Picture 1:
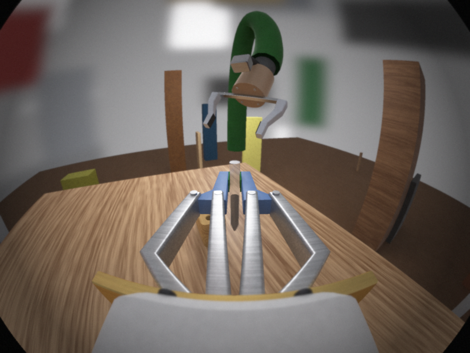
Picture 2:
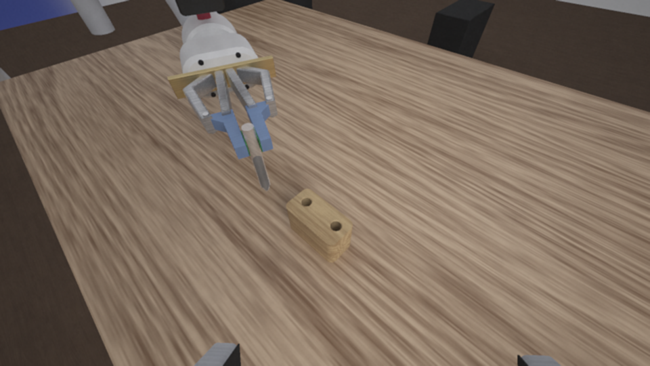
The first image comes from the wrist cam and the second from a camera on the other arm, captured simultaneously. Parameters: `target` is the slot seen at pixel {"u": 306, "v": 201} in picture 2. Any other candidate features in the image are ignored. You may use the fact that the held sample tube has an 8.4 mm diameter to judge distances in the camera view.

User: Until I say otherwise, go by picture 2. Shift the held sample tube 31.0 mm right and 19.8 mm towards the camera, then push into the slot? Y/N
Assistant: Yes. It's already straight, so go ahead.

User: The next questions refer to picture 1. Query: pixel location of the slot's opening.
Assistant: [209, 217]

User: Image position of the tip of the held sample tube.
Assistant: [234, 230]

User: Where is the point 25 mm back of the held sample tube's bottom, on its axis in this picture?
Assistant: [234, 209]

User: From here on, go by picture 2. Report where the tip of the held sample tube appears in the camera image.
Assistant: [267, 190]

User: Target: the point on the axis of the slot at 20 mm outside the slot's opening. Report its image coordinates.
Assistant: [304, 187]

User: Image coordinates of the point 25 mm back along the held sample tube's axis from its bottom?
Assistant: [261, 171]

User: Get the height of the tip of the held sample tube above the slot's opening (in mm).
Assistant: 2.3 mm

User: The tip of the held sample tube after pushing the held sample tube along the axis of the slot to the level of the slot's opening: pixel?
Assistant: [267, 191]

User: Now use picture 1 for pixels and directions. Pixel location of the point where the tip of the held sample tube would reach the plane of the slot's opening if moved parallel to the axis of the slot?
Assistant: [234, 232]

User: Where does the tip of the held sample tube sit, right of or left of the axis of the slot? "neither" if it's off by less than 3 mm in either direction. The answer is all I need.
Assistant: Right

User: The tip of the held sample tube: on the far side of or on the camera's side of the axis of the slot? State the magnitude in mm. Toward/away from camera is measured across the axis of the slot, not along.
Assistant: Camera's side, 26.9 mm
